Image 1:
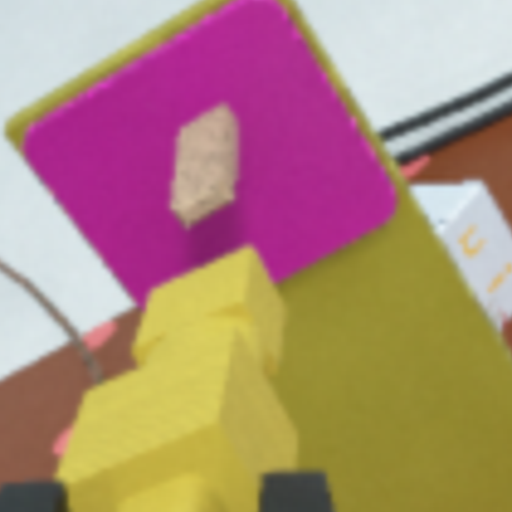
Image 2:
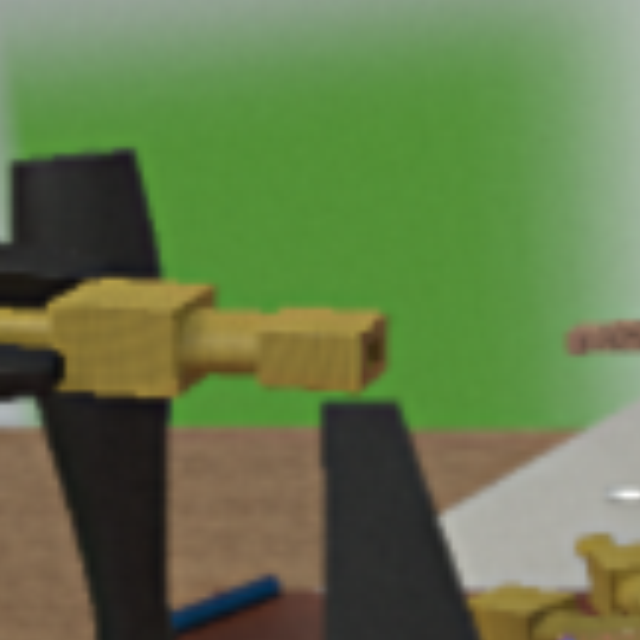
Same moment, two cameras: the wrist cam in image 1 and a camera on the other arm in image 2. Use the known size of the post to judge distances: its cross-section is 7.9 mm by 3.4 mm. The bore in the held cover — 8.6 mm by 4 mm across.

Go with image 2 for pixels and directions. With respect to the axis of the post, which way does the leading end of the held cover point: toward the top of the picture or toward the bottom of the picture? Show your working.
Leading end at (374, 352)
50 mm back along its center line: (76, 332)
If it were straight, that would be at (78, 367)
The difference has a component of 34.4 px toward the top of the picture
At about 6.24 px/mm, that's 34.4 / 6.24 = 5.5 mm
Its rear end leans asin(5.5 / 50) = 6° that way, so its leading end points toward the bottom of the picture
Answer: Down
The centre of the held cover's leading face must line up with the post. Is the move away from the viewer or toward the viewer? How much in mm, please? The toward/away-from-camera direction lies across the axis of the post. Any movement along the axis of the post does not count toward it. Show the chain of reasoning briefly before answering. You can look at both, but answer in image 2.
Image 2: leading end at (374, 352), post at (569, 339)
Image 1: leading end at (218, 301), post at (202, 206)
Let g be the gap along the axis, d the offset away from image 2's camera, and s the offset downward in image 2
s ≈ 0.6 mm
In image 2 it looks 29.6 mm out along the axis: 0.98 g - 0.2 d = 29.6
In image 1 it looks 10.8 mm out along the axis: 0.43 g + 0.66 d + 0.62 s = 10.8
Solving: g = 29.5 mm, d = -3.4 mm
Answer: Away, 3.4 mm
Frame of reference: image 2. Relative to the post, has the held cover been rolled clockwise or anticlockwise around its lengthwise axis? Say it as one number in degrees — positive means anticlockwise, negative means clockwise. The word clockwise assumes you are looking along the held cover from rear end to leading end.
-5
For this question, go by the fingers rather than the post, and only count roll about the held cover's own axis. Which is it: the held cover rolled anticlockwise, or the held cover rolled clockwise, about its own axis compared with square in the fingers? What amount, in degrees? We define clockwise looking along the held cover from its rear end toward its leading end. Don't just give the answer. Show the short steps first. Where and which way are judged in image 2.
Across its leading end, its midline runs from (374, 322) to (375, 382)
Square in the fingers, that would run from (370, 328) to (378, 376)
So it's rolled about 23° anticlockwise
Answer: Anticlockwise, 23 degrees
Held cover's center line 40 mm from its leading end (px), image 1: (182, 463)
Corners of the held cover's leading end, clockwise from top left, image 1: (148, 290), (252, 244), (288, 311), (186, 356)
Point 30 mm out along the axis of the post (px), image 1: (194, 315)
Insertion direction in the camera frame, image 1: [-0.06, -0.60, 0.79]
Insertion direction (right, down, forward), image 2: [0.95, -0.02, -0.31]
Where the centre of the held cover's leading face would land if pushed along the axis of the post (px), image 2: (564, 343)
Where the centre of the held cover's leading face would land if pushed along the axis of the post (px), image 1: (224, 194)
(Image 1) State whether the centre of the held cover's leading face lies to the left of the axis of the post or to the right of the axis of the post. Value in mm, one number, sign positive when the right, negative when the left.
2.8
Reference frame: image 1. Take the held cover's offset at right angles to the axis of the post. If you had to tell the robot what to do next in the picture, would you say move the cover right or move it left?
I'd say move it left.
